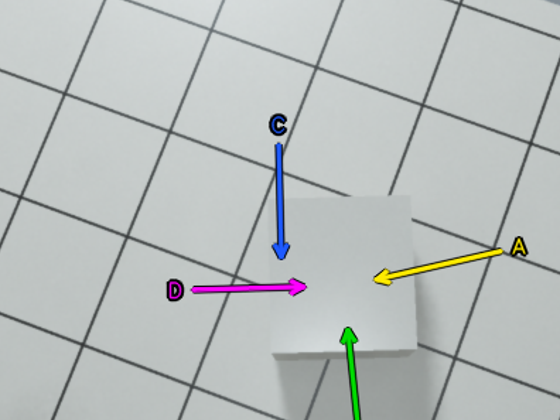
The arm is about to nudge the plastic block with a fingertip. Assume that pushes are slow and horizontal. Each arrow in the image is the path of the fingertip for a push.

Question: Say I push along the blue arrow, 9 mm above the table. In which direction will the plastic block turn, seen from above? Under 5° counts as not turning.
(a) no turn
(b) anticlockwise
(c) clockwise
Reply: b
